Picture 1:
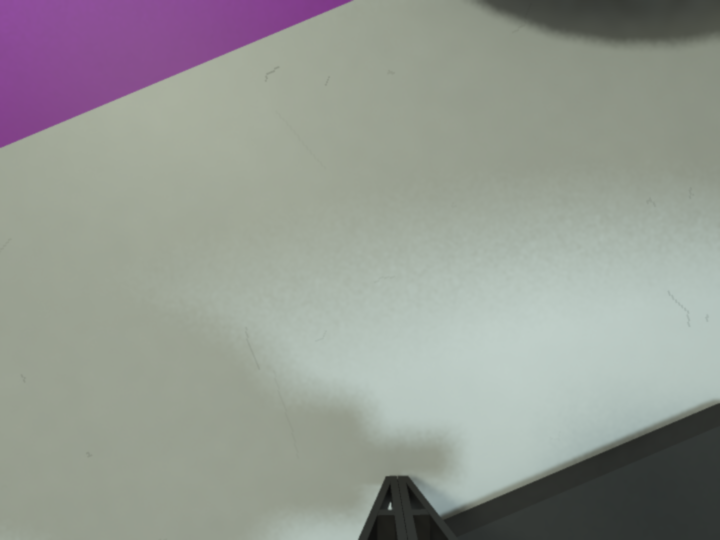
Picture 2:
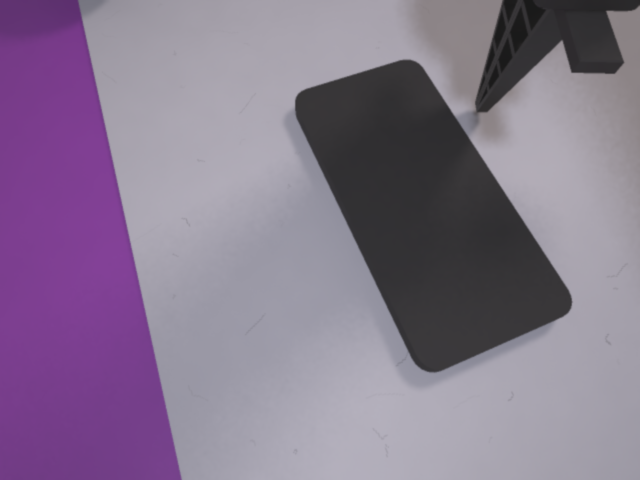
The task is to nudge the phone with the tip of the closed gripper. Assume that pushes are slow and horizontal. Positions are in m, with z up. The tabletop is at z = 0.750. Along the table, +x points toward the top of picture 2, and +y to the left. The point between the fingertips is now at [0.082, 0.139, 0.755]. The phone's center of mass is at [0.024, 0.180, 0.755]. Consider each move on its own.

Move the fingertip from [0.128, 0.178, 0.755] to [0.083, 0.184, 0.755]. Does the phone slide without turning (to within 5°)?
Yes

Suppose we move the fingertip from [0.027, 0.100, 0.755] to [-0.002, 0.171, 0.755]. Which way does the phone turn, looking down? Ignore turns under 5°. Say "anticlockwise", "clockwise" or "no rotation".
clockwise

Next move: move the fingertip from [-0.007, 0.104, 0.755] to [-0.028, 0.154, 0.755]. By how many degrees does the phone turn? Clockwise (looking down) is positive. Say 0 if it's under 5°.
19

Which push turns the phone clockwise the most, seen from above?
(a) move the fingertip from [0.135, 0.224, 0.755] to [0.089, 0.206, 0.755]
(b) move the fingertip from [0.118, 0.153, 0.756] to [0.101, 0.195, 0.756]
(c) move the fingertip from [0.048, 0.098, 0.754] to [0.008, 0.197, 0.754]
(c)

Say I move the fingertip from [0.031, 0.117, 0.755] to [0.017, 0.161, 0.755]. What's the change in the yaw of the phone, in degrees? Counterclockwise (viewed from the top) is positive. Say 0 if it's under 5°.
-12

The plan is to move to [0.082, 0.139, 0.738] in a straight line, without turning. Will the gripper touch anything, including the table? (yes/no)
yes

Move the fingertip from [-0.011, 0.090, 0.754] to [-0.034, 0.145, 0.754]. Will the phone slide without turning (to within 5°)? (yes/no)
no

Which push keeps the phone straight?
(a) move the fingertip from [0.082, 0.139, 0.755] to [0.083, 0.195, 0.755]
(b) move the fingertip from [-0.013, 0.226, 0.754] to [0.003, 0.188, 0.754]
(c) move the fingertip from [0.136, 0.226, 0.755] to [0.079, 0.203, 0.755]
(c)
